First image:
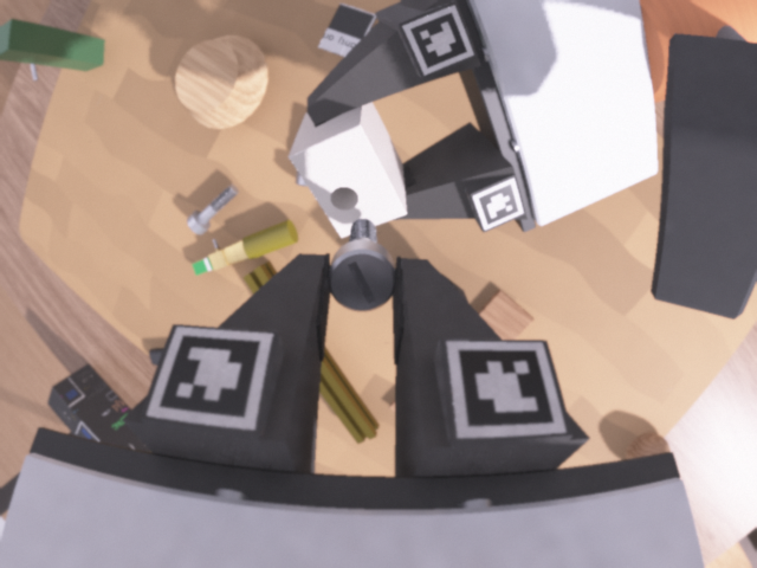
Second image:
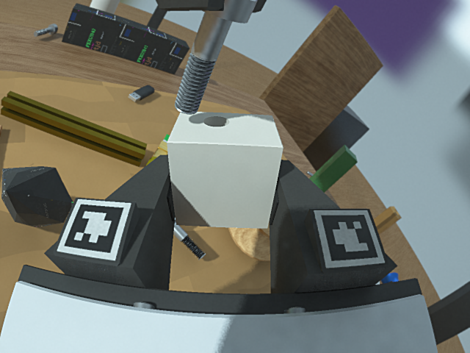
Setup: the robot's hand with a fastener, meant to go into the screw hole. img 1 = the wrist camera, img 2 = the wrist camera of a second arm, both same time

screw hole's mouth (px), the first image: x=344, y=198
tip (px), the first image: x=363, y=230
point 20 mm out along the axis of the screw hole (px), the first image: x=339, y=239
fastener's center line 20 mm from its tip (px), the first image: x=362, y=252
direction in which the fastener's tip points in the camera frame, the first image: [-0.03, -0.41, 0.91]
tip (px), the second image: x=186, y=107
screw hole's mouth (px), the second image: x=216, y=121
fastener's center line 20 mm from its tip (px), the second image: x=205, y=51
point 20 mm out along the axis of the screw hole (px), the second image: x=218, y=62
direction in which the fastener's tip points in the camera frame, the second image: [-0.37, 0.64, 0.68]
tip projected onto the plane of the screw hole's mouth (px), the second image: x=186, y=122
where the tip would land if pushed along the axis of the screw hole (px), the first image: x=363, y=219

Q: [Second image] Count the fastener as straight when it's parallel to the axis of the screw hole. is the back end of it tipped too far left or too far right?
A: right

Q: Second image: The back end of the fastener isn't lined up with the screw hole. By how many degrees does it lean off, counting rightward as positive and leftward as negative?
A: +17°

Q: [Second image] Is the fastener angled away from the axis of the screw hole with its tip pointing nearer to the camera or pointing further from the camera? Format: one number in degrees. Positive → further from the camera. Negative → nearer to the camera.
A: +13

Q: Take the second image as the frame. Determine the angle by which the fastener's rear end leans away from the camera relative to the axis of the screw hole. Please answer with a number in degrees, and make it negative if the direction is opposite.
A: -13

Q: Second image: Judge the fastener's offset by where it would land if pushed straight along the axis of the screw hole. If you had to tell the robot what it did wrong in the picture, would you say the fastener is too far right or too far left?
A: I'd say it's too far left.

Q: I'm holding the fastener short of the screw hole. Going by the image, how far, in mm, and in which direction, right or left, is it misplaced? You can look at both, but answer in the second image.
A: 9.9 mm, left

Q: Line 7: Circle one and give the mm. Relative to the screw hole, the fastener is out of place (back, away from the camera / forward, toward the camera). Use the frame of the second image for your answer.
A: Forward, toward the camera, 0.8 mm
